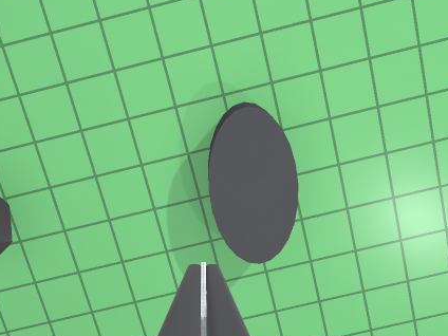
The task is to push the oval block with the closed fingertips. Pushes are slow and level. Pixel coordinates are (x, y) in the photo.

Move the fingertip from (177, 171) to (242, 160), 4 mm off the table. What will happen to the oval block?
It slides, and turns clockwise by about 20° (seen from above).
